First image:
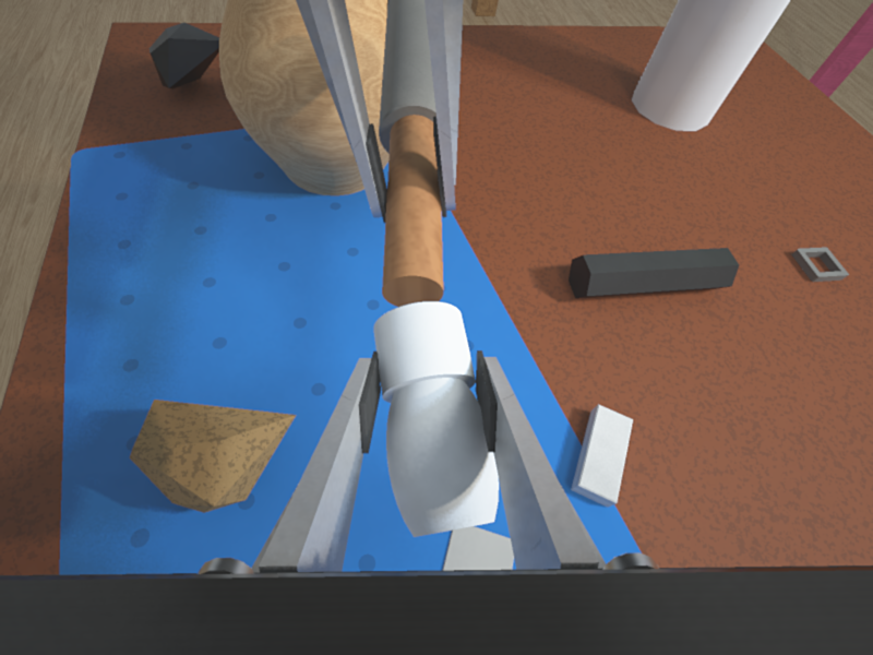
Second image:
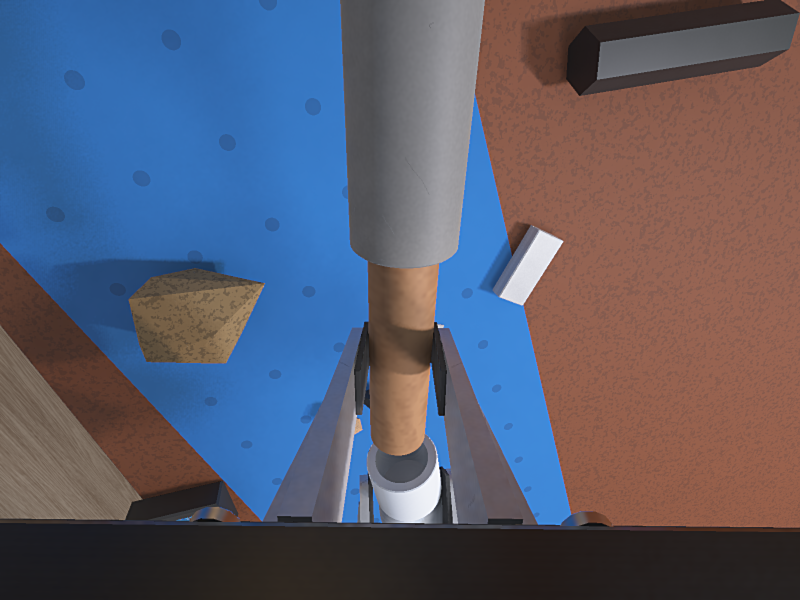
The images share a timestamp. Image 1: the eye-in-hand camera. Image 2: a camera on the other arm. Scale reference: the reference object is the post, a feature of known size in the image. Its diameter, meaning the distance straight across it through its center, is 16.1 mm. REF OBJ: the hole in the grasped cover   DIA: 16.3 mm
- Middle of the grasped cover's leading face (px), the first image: (417, 322)
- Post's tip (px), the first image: (412, 293)
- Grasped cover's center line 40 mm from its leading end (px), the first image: (447, 492)
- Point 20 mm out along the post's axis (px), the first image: (412, 363)
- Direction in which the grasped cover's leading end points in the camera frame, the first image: [-0.17, -0.90, 0.41]
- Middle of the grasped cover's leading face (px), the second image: (401, 457)
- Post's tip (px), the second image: (397, 432)
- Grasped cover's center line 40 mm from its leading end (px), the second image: (415, 519)
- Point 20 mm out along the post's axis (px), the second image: (396, 474)
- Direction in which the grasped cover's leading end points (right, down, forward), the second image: [-0.13, -0.79, -0.60]
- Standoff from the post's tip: 9.5 mm
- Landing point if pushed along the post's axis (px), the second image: (402, 436)
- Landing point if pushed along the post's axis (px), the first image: (417, 290)
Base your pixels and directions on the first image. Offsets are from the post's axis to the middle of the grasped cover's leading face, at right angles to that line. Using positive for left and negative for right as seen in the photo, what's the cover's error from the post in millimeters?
-1.2 mm
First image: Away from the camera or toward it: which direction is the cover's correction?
Away from the camera.
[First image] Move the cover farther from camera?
Yes
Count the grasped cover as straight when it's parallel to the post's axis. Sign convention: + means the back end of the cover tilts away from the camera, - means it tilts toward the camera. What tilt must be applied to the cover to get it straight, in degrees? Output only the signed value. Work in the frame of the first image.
-4
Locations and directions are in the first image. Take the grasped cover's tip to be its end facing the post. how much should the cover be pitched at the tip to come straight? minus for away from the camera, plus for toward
-4°
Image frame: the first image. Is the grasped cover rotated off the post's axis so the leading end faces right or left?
Left
